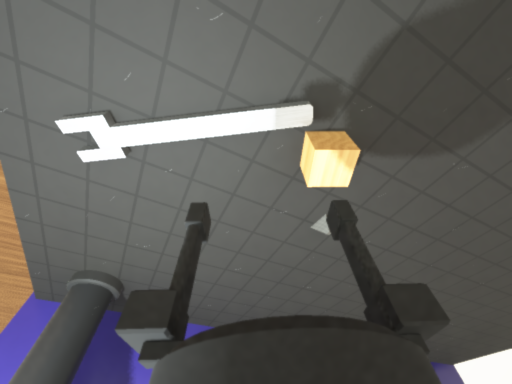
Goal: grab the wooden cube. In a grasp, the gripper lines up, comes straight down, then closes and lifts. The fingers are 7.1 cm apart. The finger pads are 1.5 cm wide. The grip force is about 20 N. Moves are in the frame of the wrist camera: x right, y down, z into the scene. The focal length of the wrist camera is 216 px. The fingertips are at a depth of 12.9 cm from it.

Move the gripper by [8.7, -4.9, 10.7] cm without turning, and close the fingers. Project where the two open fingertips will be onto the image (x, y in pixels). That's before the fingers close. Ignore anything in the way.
[310, 158] and [375, 157]

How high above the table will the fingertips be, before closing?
2.1 cm

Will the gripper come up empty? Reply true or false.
true

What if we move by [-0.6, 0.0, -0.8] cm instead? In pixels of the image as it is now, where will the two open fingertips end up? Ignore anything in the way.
[195, 214] and [322, 212]

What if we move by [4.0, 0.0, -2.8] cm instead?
[283, 218] and [433, 215]
